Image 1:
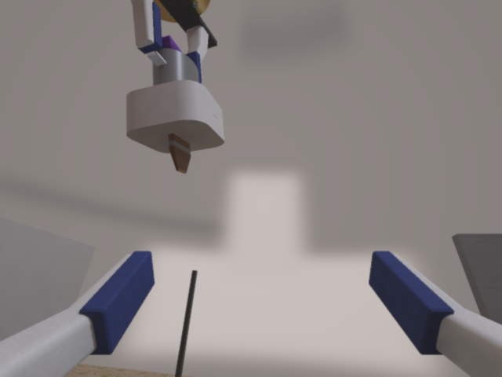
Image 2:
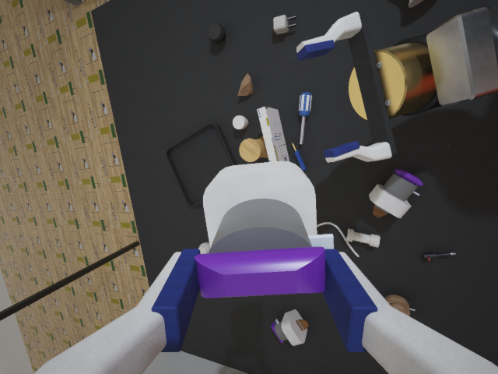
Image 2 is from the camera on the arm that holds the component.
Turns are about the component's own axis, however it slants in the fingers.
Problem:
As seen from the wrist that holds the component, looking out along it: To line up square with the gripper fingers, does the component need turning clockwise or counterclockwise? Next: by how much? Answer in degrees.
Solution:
Clockwise, 6 degrees

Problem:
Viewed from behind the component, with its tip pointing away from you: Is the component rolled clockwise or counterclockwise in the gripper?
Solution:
Counterclockwise

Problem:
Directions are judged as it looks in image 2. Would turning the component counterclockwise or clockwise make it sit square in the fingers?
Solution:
Clockwise

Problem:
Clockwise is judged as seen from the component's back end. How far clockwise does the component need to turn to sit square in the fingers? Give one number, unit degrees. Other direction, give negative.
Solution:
6
